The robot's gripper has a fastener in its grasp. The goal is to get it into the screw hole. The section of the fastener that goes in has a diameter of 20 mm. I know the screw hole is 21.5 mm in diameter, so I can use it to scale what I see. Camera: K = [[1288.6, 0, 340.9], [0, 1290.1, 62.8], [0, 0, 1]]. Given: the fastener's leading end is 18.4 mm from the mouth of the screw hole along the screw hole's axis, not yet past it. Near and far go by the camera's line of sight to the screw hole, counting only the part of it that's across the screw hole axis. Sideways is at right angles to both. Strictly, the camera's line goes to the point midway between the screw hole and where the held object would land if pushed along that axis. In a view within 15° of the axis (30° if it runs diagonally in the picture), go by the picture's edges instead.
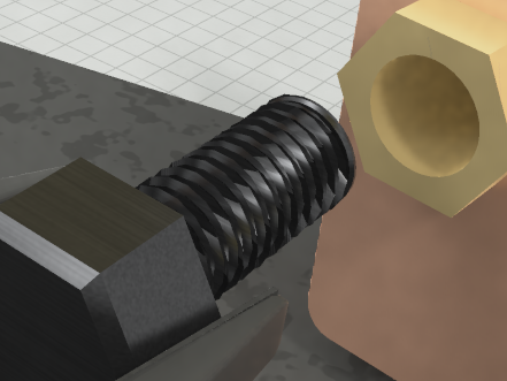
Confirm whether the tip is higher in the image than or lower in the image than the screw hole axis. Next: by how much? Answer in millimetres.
higher, 5.1 mm
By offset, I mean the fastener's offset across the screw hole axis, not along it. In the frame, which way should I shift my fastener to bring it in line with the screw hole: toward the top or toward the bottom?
bottom
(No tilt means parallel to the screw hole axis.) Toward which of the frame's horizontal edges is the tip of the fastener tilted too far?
Toward the top edge
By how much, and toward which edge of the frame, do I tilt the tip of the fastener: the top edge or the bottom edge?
4° toward the bottom edge
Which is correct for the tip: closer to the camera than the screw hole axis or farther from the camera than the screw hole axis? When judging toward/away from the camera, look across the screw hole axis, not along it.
farther
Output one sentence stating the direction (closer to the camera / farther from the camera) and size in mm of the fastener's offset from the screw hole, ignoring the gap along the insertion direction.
The fastener is 8.6 mm farther from the camera.
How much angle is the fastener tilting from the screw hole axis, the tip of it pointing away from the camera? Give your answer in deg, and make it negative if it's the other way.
-2
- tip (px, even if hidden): (308, 149)
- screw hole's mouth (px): (423, 116)
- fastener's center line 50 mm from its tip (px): (82, 309)
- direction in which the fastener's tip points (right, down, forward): [0.57, -0.37, 0.73]
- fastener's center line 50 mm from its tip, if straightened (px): (75, 285)
